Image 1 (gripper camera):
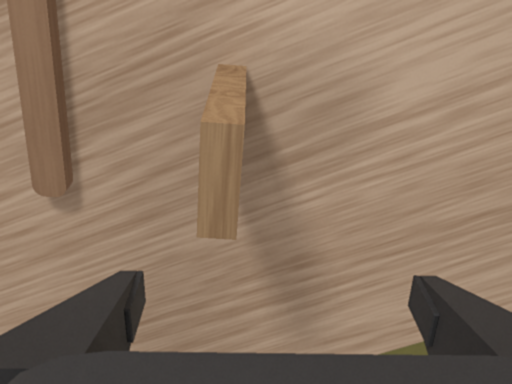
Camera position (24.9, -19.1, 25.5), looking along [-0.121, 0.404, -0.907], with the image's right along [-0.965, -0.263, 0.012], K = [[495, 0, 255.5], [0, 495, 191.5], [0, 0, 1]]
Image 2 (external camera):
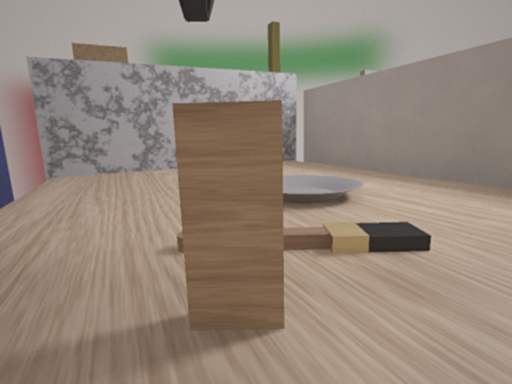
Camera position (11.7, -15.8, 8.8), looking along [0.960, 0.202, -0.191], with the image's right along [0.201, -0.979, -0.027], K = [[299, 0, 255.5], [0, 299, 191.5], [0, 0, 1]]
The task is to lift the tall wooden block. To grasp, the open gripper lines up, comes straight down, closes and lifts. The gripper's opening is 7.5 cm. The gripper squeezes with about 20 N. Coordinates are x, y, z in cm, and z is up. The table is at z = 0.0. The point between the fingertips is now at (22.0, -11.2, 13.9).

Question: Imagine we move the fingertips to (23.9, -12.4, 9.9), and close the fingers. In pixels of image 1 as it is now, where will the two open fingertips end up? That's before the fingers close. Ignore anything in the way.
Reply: (117, 176) and (335, 180)

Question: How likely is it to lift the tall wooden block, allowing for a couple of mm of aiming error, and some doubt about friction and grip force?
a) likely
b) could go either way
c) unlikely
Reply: b

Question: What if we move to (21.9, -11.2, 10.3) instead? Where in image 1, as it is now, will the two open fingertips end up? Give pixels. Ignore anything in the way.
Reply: (167, 224) and (381, 228)

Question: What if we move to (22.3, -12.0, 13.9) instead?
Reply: (139, 260) and (411, 265)

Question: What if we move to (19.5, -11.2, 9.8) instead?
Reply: (234, 231) and (438, 235)
